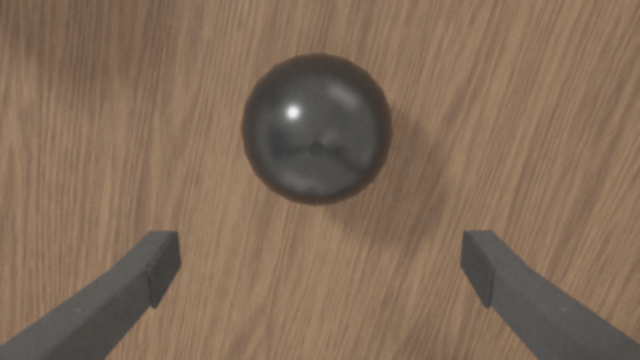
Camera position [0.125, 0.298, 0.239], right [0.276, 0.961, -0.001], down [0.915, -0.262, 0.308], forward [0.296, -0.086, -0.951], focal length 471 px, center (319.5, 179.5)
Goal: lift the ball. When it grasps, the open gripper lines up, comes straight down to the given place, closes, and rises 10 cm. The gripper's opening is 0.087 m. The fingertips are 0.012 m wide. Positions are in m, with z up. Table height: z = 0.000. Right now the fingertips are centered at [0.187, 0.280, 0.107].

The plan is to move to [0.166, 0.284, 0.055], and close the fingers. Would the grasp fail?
Yes.

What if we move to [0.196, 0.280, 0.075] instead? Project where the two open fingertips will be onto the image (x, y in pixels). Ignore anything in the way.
[212, 231] and [441, 231]

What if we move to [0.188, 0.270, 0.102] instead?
[155, 250] and [425, 249]
